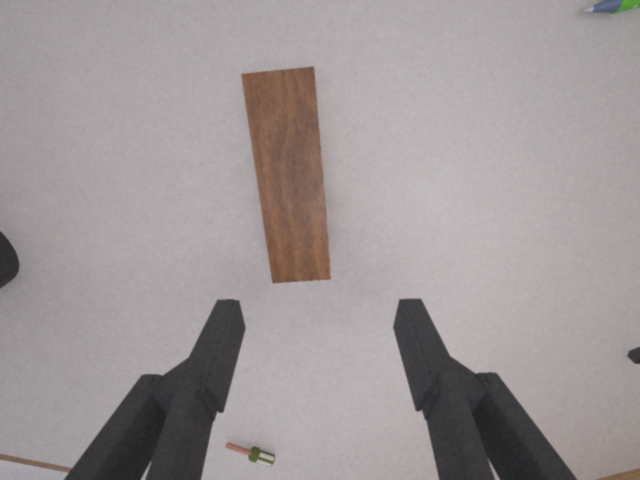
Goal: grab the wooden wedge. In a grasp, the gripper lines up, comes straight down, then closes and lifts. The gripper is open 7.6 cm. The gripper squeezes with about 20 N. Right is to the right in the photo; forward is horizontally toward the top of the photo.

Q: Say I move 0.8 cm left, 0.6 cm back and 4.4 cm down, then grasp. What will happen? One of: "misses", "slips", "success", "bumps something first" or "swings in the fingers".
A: success

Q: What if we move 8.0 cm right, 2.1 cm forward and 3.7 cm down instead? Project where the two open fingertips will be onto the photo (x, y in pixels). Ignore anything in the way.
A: [393, 237] and [527, 237]

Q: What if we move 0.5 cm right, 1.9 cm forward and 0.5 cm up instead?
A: [244, 294] and [416, 293]

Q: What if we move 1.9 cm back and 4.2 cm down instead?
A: [262, 283] and [376, 283]

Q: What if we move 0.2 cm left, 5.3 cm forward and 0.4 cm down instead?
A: [219, 217] and [408, 216]
